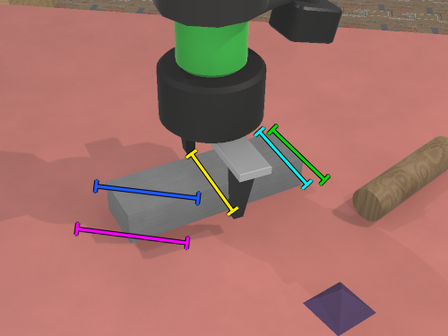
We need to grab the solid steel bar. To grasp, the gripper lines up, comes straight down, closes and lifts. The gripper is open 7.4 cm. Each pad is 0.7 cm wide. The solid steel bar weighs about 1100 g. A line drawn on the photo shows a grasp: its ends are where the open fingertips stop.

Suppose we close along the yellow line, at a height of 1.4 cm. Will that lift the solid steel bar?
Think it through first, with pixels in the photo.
Open fingertips: (191, 153) and (232, 211)
Way in: clear.
The fingers overlap it by 1.1 cm from their tips.
Width at the pads: 4.1 cm
Once gripped, the pads press on it head-on.
Weight: about 1100 g
Center of mass: (207, 183), 0.3 cm horizontally from the middle of where it's gripped
The pads can hold that.
Answer: Yes.
